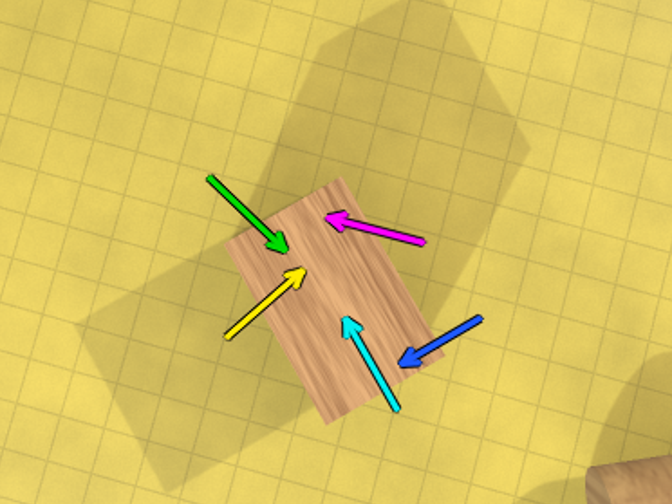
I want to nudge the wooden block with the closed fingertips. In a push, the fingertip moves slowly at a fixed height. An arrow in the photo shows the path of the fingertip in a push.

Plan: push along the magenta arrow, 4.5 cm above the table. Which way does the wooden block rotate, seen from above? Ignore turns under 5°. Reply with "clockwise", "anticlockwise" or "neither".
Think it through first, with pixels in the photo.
The push goes from [422, 242] to [329, 217].
In the photo, it goes mostly left.
The center of mass is at [330, 293]. Projected to the push's height, it's at [333, 298].
The push's line passes above the center of mass.
Pushing left, above the center of mass, turns it counterclockwise.
Answer: anticlockwise
